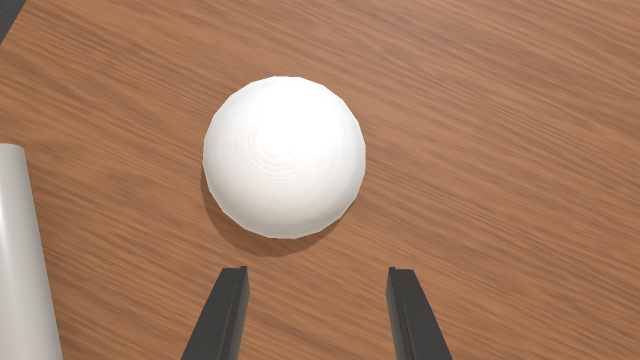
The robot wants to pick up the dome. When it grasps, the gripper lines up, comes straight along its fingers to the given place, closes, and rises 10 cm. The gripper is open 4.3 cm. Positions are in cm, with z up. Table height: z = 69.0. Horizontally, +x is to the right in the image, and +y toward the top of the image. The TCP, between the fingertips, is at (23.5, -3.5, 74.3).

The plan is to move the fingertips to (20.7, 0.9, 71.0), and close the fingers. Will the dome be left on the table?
Yes

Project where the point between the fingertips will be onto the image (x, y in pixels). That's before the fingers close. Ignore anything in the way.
(249, 158)

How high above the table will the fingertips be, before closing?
2.0 cm
